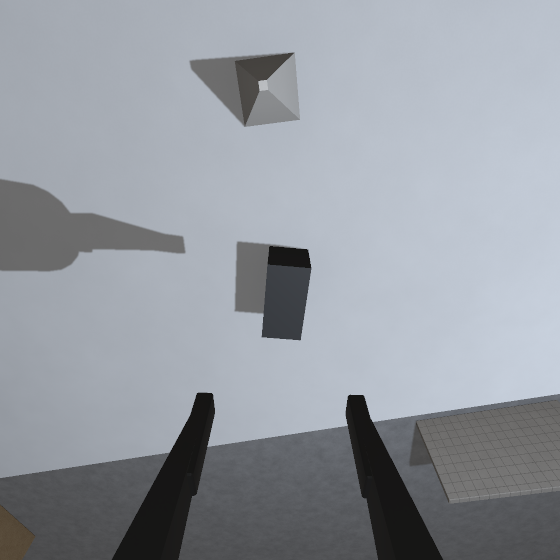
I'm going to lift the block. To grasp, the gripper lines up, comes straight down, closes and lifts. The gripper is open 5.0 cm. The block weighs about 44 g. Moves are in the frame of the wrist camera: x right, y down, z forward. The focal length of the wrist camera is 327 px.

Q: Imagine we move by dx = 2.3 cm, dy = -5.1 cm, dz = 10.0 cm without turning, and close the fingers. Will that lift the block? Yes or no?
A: No

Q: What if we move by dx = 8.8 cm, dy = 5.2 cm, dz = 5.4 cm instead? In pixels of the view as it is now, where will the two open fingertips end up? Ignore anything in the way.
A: (395, 461) and (488, 462)

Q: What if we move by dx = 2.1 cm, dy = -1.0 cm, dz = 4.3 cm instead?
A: (272, 351) and (370, 353)

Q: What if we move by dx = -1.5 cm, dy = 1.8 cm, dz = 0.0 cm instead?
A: (174, 451) and (305, 453)

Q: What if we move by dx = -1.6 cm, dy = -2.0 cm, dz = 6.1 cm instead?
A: (207, 326) and (295, 328)
